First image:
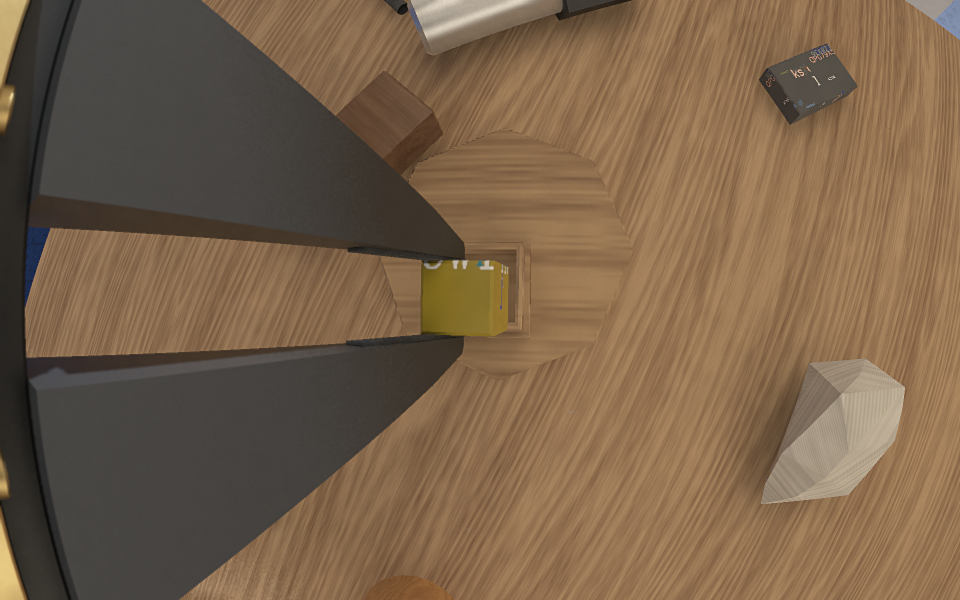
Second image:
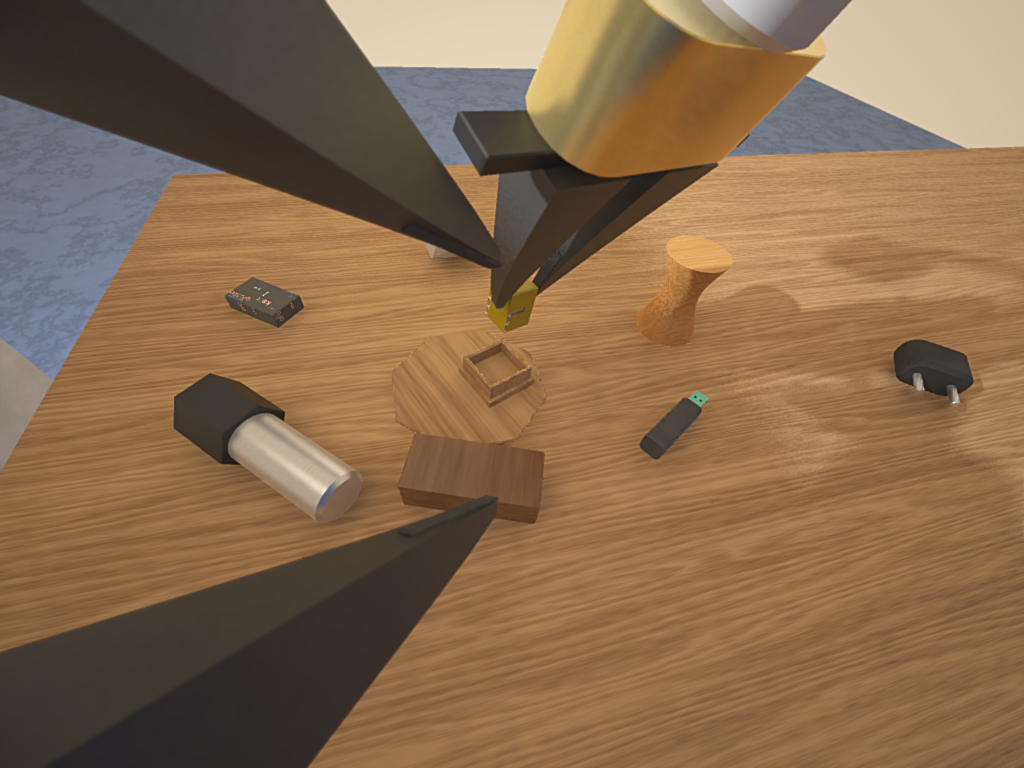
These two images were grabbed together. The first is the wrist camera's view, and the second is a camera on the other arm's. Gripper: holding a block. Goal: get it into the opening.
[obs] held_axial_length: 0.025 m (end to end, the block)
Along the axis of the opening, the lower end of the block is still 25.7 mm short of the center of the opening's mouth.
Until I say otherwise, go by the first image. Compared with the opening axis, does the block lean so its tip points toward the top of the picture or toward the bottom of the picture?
up
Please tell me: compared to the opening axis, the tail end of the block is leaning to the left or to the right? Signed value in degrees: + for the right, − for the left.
-3.4
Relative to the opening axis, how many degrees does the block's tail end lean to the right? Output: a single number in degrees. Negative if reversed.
-3.4
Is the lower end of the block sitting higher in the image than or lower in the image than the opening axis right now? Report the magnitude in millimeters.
7.5 mm lower
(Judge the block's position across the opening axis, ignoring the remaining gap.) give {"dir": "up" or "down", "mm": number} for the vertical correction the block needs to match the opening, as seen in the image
{"dir": "up", "mm": 7.5}
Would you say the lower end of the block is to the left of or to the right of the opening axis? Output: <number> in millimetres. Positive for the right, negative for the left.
+3.3
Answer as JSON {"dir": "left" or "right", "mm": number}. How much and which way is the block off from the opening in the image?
{"dir": "right", "mm": 3.3}
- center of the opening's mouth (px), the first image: x=478, y=284
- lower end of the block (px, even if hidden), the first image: x=477, y=298
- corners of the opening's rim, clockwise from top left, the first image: x=444, y=248, x=516, y=248, x=514, y=322, x=440, y=320
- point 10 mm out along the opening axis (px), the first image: x=474, y=280
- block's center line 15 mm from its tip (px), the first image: x=465, y=298
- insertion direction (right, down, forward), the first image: [0.13, 0.11, 0.98]
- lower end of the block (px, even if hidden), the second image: x=506, y=320
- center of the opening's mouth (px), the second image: x=497, y=361
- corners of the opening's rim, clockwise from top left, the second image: x=468, y=357, x=501, y=341, x=526, y=366, x=492, y=383
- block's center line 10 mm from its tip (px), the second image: x=509, y=305
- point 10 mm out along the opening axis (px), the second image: x=497, y=349
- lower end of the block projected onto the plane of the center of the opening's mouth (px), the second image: x=503, y=353
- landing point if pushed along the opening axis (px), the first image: x=488, y=307
